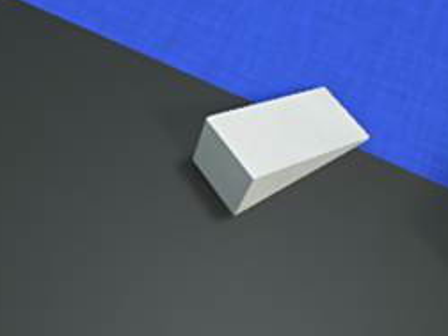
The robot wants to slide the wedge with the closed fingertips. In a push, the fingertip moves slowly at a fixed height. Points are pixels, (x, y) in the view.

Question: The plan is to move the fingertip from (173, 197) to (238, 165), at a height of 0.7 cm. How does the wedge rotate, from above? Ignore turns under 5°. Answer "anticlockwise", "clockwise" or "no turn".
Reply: no turn
